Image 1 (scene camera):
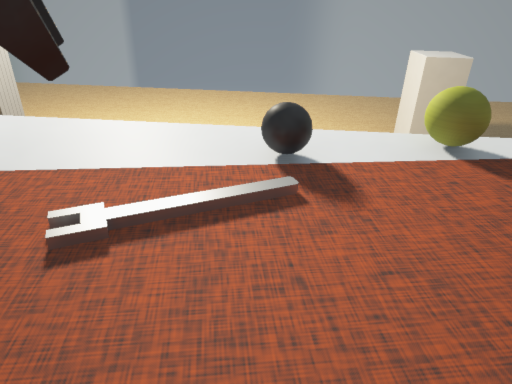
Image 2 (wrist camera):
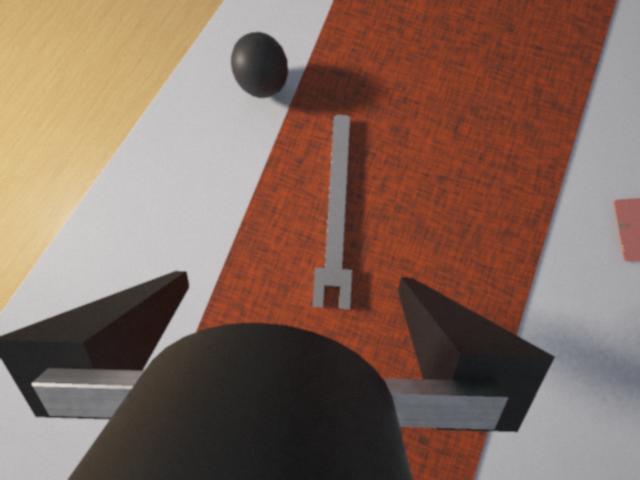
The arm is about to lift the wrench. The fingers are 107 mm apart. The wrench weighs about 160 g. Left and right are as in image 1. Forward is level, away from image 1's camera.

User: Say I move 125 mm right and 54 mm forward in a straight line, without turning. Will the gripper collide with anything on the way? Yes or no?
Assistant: No
